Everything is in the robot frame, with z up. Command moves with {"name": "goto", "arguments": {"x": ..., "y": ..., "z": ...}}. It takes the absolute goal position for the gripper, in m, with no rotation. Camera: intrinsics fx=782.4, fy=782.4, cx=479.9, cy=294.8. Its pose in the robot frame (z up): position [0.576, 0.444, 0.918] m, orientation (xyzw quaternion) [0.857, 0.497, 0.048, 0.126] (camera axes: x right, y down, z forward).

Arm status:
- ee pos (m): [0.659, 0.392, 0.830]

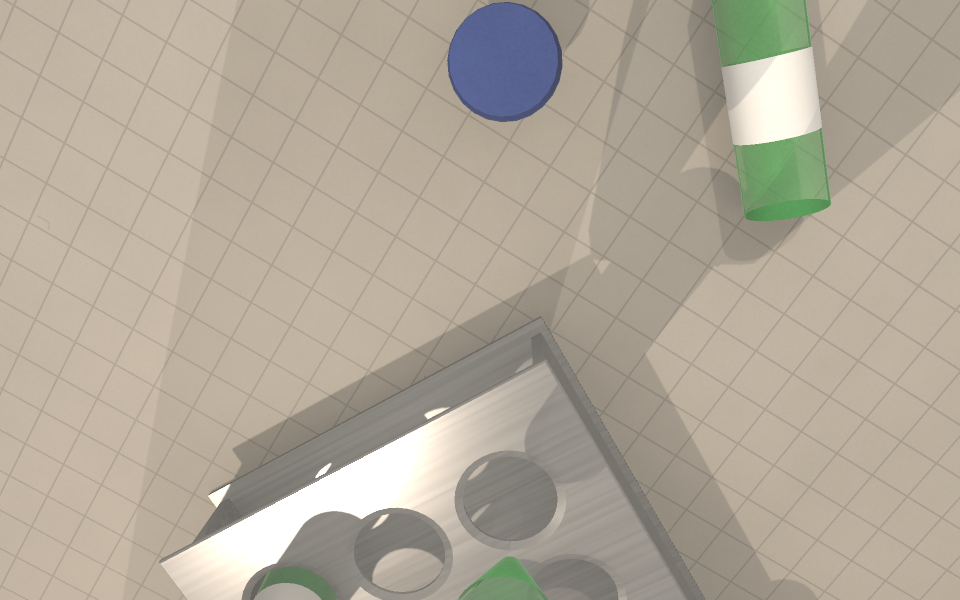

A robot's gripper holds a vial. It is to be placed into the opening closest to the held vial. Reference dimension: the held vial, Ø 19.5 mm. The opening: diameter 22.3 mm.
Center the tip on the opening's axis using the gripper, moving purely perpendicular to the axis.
{"name": "goto", "arguments": {"x": 0.656, "y": 0.393, "z": 0.830}}
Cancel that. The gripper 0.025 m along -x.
{"name": "goto", "arguments": {"x": 0.634, "y": 0.392, "z": 0.830}}
